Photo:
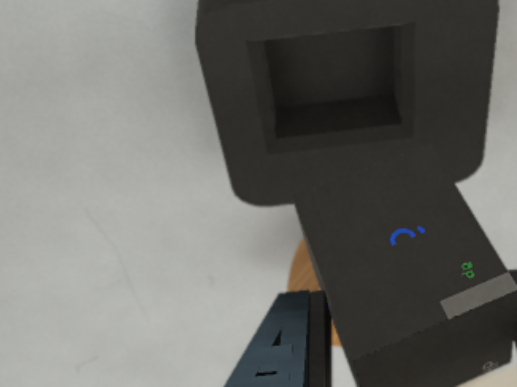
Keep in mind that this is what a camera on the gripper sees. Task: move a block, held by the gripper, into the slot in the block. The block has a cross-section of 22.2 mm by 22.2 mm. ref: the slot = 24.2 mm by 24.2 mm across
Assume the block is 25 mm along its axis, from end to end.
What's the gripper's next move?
Swing the block's back end 13.8° left and 2.9° towards the camera, pivoting on its leading end. Roll it 4.4° clockwise, as seen from its back end. Shift the block 2 mm left and 6 mm towards the camera. Then guide it straight in.
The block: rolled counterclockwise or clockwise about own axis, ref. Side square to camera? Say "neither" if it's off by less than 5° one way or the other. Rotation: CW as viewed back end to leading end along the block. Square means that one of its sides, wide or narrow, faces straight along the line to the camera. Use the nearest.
clockwise
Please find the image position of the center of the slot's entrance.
[336, 92]
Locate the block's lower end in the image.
[369, 211]
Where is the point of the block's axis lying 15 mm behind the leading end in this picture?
[408, 294]
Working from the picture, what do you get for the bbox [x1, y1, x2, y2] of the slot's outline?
[259, 32, 403, 146]
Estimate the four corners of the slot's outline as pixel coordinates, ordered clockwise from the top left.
[259, 48], [403, 32], [403, 131], [276, 146]
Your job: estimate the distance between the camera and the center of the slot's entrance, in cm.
12.3 cm
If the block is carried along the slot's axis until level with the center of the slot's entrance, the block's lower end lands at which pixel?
[353, 113]
